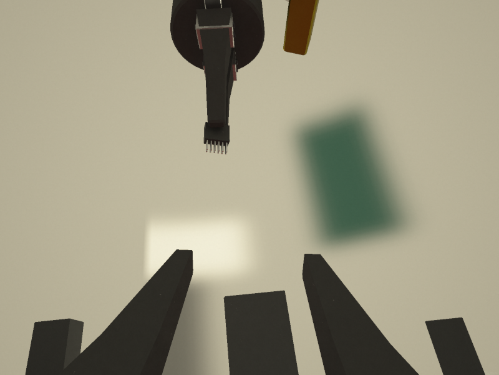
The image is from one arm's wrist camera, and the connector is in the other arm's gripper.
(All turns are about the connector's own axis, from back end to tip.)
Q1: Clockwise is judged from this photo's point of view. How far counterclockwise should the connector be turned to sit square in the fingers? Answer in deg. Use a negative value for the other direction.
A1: +18.2

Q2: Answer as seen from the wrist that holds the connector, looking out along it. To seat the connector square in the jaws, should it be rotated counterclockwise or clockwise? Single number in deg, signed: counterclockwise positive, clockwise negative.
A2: -18.2

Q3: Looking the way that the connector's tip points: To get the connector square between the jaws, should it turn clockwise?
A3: yes

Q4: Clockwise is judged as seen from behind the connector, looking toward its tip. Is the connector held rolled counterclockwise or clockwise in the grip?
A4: counterclockwise
